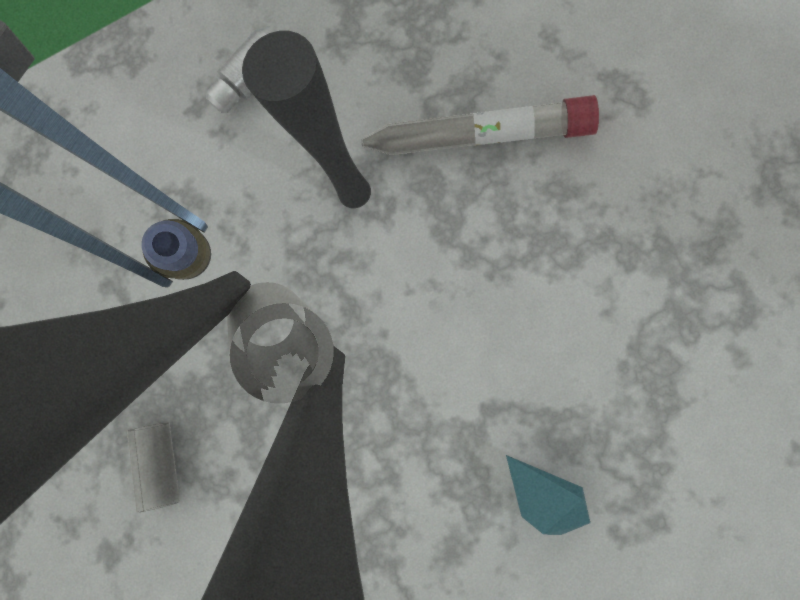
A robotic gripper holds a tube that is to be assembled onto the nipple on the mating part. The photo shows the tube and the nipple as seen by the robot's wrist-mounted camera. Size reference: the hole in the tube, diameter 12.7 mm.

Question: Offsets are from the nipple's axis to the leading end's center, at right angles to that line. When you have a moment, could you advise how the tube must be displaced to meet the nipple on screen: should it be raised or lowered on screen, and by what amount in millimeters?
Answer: Raised, 18.2 mm
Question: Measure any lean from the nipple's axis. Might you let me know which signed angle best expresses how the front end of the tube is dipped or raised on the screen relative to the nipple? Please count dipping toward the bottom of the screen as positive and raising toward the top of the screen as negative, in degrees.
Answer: -6°
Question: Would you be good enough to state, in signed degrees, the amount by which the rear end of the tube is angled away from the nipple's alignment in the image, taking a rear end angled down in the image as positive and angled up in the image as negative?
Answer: +6°
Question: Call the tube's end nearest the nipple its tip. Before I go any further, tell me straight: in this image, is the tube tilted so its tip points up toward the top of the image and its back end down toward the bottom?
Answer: Yes
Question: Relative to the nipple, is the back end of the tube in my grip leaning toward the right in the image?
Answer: Yes
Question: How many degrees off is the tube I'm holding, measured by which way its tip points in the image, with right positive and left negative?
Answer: -2°
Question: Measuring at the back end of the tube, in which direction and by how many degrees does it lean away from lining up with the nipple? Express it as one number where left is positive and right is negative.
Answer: -2°
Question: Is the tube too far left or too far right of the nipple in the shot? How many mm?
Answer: Right, 23.2 mm
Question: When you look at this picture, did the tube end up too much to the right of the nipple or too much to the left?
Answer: right
